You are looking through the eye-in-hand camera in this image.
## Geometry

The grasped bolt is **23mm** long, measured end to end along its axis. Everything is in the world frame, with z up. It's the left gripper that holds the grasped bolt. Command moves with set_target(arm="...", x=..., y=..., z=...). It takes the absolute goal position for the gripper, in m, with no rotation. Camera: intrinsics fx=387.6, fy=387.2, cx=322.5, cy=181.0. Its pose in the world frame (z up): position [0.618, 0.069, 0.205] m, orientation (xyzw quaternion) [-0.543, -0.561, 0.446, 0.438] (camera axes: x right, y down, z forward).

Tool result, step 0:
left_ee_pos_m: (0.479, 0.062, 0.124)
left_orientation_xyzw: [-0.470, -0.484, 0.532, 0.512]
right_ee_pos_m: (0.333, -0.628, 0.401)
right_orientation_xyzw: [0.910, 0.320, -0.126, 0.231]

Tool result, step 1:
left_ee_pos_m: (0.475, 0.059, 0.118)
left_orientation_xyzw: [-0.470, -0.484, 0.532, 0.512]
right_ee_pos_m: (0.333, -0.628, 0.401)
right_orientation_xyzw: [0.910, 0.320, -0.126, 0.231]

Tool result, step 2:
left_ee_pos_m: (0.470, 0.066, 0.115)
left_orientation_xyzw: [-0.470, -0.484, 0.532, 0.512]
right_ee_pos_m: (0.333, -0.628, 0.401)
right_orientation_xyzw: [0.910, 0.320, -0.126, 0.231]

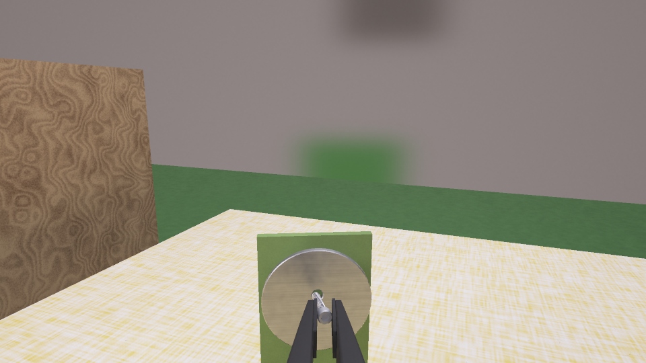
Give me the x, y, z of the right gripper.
(0.333, -0.628, 0.401)
